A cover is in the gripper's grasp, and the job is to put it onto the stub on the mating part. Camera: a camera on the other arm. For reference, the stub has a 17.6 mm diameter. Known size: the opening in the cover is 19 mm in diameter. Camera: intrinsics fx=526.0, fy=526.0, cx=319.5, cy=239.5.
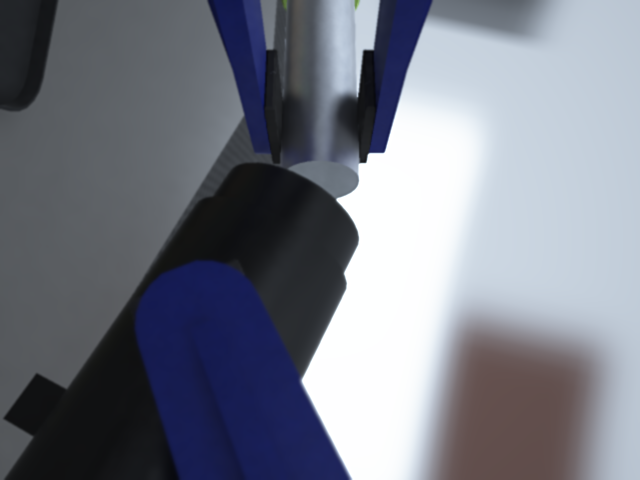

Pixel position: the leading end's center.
[292, 212]
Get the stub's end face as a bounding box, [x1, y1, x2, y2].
[279, 160, 359, 201]
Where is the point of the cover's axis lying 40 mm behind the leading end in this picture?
[166, 427]
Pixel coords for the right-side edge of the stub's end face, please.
[359, 183]
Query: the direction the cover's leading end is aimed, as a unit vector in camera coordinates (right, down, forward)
[0.43, -0.79, 0.43]
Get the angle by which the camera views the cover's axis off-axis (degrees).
63°
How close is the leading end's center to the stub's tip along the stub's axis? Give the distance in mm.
16.2 mm
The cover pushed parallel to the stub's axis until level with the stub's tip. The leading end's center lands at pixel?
[294, 135]
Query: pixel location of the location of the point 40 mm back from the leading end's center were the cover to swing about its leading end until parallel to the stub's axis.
[285, 457]
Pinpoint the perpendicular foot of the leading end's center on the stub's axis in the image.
[319, 250]
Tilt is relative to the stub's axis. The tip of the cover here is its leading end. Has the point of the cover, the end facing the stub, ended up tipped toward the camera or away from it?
Away from it
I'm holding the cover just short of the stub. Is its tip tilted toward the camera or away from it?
Away from the camera.
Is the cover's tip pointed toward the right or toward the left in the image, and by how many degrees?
Toward the right, 25°
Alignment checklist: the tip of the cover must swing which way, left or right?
left
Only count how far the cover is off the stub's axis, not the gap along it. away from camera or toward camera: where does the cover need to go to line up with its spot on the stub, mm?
away from camera, 17.5 mm
